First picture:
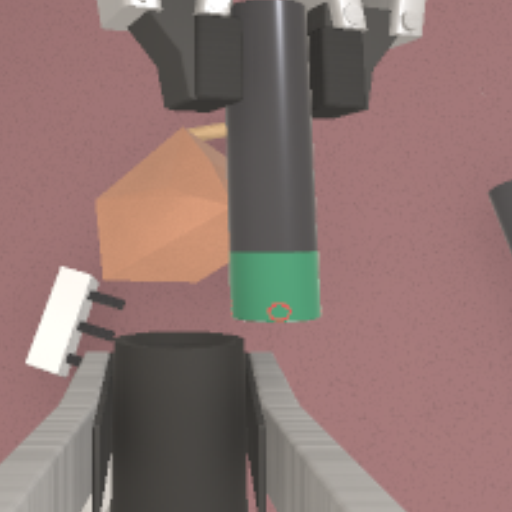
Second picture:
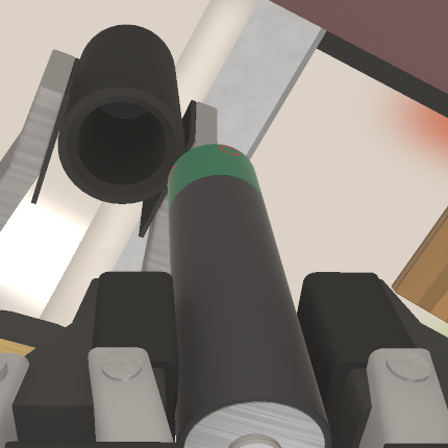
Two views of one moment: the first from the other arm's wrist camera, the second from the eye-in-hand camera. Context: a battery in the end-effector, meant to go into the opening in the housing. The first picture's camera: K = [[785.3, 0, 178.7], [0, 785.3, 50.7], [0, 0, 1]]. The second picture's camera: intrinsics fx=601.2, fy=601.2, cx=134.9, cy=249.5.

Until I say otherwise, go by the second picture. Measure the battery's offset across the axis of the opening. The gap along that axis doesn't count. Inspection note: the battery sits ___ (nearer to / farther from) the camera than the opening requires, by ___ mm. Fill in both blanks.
Farther from, 7 mm
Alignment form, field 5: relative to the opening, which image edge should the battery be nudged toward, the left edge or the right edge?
Left edge
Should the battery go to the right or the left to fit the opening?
It should go to the left.
